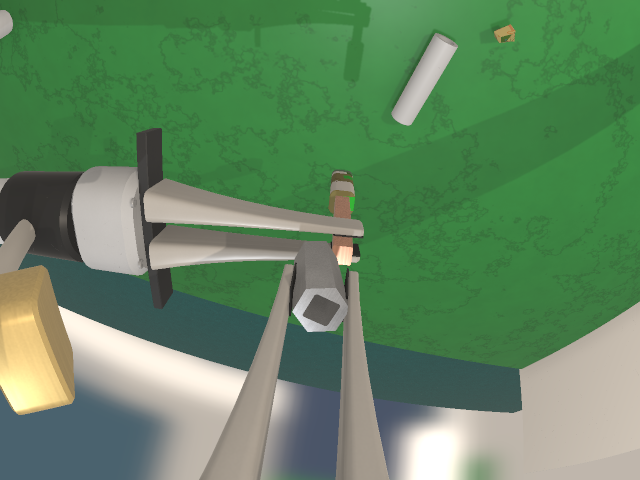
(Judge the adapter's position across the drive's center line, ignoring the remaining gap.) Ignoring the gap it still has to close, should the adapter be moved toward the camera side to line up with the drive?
Yes

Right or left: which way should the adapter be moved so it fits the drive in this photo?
right

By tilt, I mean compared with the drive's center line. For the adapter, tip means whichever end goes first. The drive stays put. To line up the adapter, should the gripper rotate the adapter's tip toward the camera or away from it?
Rotate the tip 5.2° toward the camera.

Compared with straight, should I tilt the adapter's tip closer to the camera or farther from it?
Closer to the camera.

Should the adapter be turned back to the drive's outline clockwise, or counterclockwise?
counterclockwise

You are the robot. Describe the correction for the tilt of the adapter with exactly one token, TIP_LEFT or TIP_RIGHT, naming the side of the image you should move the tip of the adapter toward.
TIP_RIGHT

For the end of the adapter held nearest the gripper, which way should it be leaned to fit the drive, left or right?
left
